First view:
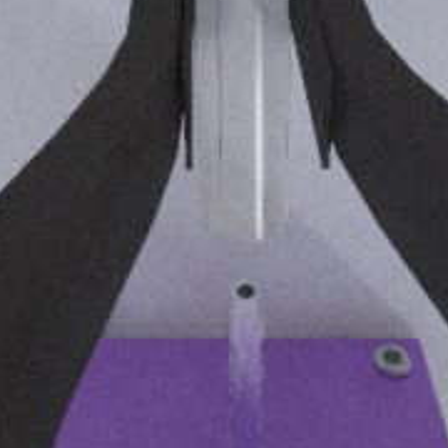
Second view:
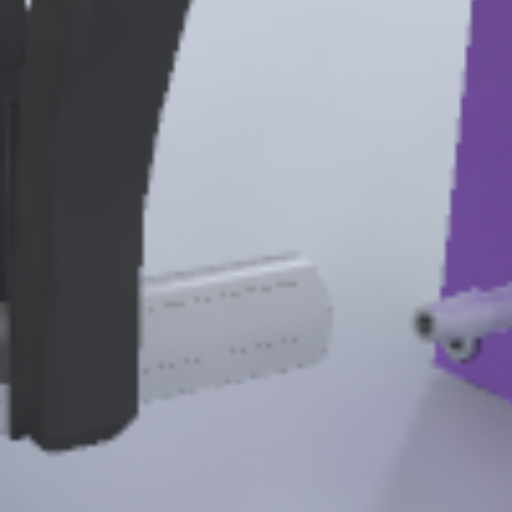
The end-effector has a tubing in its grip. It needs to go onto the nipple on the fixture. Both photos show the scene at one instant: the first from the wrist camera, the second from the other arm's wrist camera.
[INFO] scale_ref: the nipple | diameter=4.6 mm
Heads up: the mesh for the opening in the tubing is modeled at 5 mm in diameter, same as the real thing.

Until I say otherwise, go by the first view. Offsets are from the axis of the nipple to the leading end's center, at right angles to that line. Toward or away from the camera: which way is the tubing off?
Toward the camera

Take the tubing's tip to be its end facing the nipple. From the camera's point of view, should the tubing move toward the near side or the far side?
Toward the far side.
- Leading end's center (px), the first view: [242, 211]
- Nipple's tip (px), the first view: [245, 291]
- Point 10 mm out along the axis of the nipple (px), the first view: [245, 226]
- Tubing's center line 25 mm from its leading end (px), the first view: [241, 15]
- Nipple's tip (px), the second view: [425, 324]
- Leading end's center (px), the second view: [298, 310]
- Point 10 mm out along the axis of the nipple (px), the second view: [342, 342]
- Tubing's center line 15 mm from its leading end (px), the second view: [156, 337]
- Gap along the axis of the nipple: 16 mm
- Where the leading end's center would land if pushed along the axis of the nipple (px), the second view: [433, 283]
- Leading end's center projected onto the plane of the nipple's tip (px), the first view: [243, 318]
